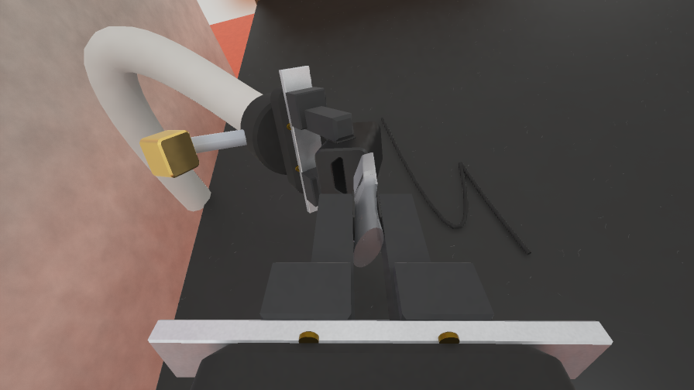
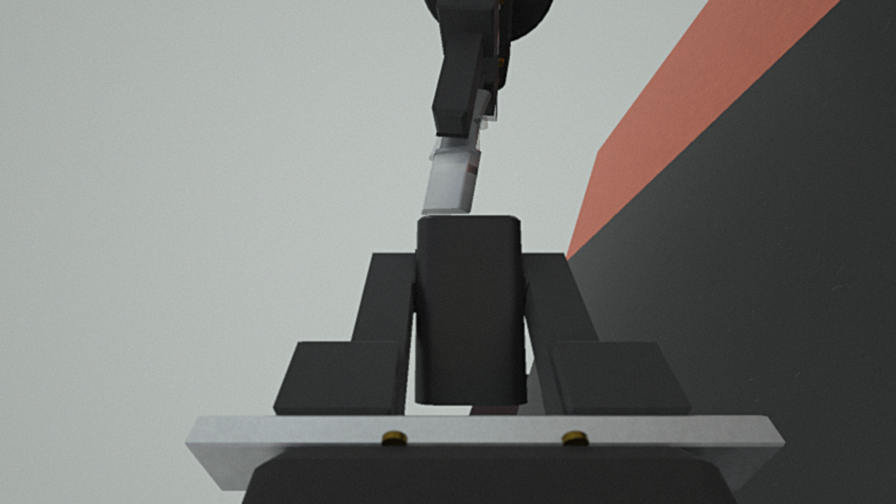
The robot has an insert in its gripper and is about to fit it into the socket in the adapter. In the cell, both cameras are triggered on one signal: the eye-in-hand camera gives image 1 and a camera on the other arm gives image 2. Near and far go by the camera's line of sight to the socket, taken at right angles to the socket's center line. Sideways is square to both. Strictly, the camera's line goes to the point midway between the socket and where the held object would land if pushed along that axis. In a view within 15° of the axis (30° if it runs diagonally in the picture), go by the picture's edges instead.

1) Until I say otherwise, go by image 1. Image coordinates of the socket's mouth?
(338, 176)
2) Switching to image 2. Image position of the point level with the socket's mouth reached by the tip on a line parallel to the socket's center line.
(442, 233)
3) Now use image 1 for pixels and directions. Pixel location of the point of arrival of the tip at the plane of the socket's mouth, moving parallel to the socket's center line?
(364, 161)
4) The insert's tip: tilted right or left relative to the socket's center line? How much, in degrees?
left, 15 deg
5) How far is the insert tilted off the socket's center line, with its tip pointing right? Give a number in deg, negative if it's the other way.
-15
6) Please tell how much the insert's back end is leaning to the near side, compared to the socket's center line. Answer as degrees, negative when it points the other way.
-4
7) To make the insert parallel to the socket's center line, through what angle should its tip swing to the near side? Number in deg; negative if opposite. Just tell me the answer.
-4
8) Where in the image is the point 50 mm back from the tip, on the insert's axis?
(367, 237)
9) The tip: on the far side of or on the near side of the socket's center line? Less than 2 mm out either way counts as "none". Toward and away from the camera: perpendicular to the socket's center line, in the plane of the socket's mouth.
near side
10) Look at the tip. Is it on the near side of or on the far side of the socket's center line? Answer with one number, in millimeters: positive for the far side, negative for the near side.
-15.9
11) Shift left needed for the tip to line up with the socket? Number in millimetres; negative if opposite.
9.2
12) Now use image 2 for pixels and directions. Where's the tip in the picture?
(442, 211)
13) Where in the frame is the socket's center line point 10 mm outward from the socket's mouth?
(468, 194)
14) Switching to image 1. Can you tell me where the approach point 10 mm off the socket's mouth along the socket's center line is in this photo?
(334, 184)
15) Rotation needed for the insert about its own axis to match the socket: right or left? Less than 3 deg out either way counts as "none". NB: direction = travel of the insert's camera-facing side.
left
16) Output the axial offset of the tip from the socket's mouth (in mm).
8.4 mm
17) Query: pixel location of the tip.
(362, 167)
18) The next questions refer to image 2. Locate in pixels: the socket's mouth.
(468, 223)
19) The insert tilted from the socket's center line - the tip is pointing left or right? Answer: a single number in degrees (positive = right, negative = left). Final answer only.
-10
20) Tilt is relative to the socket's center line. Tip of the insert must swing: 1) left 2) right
2
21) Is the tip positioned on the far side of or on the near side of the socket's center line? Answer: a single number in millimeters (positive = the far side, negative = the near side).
15.7
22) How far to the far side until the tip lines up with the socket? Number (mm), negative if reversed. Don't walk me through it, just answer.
-15.7
